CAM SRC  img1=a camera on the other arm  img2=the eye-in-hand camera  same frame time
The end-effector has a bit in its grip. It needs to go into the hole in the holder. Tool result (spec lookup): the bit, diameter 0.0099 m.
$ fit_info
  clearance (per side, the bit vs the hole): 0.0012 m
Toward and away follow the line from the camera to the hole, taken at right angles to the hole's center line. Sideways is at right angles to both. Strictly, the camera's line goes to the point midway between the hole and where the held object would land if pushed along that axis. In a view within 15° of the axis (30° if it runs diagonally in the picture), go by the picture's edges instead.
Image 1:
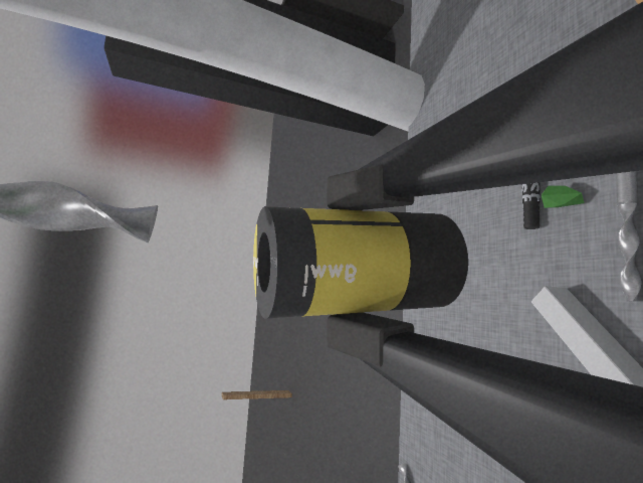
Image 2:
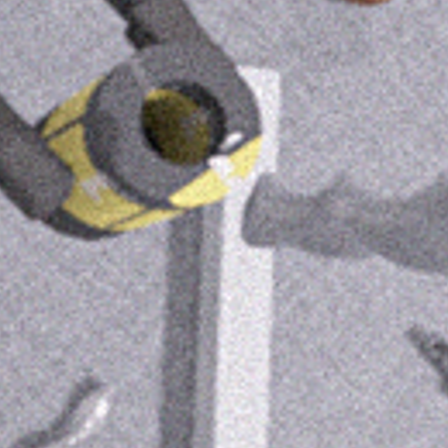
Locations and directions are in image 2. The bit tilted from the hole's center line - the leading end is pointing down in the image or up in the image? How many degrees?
6 deg up
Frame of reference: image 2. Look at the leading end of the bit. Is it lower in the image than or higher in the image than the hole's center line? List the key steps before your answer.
Leading end at [260, 209], hole at [184, 123]
Gap along the axis ≈ 21.6 mm
Pushed straight in, it lands at [196, 230]
Its miss has a component of 103.7 px down in the image
Scale that way ≈ 7.31 px/mm
Offset = 103.7 / 7.31 = 14.2 mm
So: lower
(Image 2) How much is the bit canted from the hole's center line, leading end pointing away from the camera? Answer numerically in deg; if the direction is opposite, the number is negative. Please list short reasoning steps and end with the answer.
Leading end at [260, 209]
30 mm back along its center line: [352, 215]
If it were straight, that would be at [373, 171]
The difference has a component of 35.6 px closer to the camera
At about 8.44 px/mm, that's 35.6 / 8.44 = 4.2 mm
Its tail end leans asin(4.2 / 30) = 8° that way, so its leading end points farther from the camera
So: 8
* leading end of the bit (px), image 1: [152, 223]
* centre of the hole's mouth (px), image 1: [263, 262]
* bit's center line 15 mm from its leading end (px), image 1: [74, 210]
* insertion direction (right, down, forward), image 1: [0.93, 0.01, 0.36]
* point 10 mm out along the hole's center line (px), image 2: [211, 109]
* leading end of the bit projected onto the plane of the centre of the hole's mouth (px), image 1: [252, 226]
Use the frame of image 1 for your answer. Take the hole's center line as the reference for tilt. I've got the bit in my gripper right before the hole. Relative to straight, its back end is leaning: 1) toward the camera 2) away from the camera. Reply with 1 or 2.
2
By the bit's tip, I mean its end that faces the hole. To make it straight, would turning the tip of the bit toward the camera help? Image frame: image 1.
No
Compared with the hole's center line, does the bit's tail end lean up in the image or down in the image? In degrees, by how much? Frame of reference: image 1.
9 deg up
